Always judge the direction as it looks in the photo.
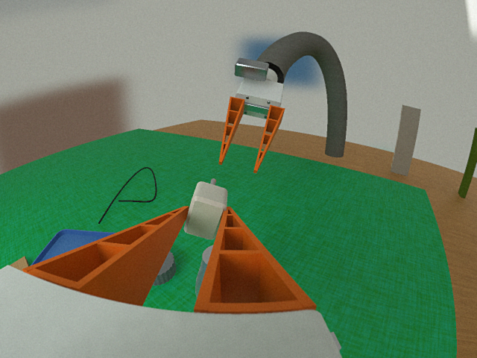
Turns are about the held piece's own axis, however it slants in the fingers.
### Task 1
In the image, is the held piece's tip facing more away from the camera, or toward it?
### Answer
Away
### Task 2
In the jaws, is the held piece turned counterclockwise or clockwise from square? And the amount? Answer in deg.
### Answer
Clockwise, 19°
